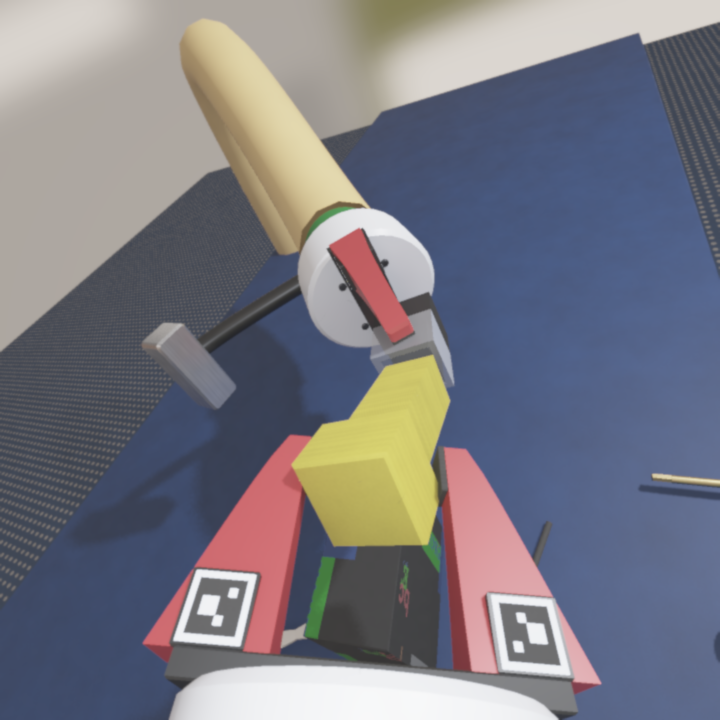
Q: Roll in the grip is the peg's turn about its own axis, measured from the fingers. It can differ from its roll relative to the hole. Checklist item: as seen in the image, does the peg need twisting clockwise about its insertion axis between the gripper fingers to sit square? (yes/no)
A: Yes
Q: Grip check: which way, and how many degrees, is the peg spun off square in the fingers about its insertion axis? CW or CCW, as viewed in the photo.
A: CCW 27.6°
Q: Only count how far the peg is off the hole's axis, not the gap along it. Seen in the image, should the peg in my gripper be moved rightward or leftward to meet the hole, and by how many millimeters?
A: Leftward, 2 mm
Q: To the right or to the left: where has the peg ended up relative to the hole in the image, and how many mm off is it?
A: To the right, 2 mm
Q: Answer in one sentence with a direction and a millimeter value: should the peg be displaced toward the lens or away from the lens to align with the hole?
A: It should be displaced 4 mm away from the lens.
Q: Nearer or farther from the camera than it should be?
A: nearer
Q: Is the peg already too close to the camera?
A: Yes
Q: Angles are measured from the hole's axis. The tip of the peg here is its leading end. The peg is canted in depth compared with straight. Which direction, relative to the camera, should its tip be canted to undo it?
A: Toward the camera
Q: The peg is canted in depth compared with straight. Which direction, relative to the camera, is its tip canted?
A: Away from the camera
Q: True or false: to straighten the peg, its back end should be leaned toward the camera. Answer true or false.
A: false
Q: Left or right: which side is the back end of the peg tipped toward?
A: Left
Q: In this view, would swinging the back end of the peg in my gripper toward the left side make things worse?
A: Yes
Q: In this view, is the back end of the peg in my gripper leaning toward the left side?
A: Yes
